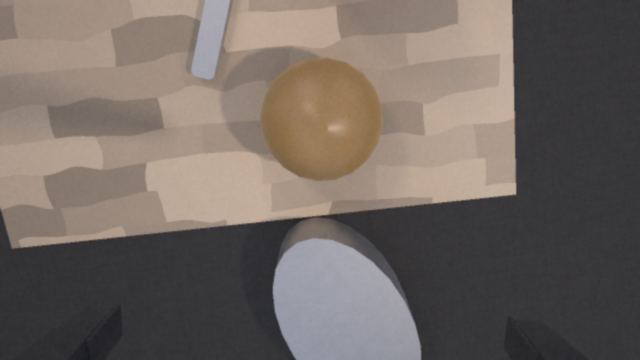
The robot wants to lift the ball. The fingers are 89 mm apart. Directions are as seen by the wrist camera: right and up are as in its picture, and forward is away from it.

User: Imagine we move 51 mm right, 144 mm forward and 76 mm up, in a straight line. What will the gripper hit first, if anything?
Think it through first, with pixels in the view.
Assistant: Path of the gripper's tip: (313, 325) to (413, 100)
Height above the table: 200 mm to 43 mm
After 145 mm, a finger hits the ball at (313, 121).
Answer: The ball

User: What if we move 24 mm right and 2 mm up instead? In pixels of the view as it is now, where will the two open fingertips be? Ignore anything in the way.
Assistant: (224, 312) and (607, 324)

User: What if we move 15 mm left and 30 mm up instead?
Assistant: (55, 191) and (438, 203)
